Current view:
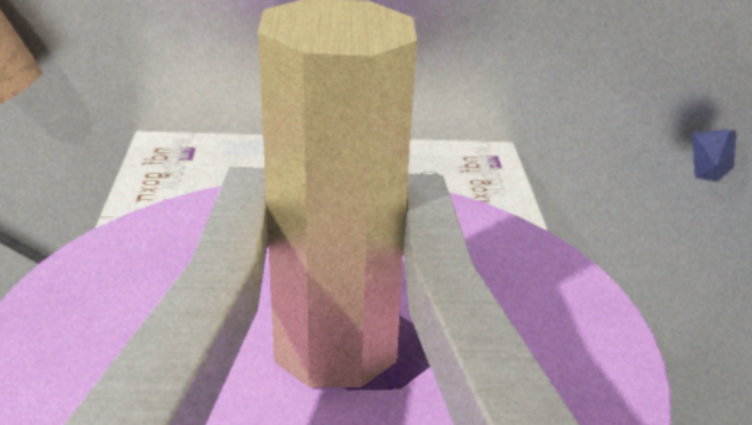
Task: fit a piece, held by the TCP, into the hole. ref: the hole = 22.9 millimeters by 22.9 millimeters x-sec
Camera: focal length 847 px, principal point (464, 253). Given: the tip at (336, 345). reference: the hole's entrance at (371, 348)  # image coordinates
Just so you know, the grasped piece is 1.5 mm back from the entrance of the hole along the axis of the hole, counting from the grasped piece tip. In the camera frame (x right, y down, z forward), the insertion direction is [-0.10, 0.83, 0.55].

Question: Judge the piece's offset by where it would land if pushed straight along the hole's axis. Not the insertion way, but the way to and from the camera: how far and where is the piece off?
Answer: 1 mm too close to the camera

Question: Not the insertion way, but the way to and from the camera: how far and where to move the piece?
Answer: 1 mm farther from the camera

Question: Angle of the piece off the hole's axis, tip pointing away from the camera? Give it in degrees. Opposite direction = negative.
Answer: 1.4

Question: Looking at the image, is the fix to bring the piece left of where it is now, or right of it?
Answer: The fix is to bring it right.

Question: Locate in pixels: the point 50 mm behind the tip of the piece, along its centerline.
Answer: (338, 98)

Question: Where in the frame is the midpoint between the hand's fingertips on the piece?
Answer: (337, 194)

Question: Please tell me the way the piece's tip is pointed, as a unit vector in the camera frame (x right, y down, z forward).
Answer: [-0.09, 0.82, 0.57]

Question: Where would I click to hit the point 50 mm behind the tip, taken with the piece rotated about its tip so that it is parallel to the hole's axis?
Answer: (340, 95)

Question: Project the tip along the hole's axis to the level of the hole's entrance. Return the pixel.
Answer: (335, 351)
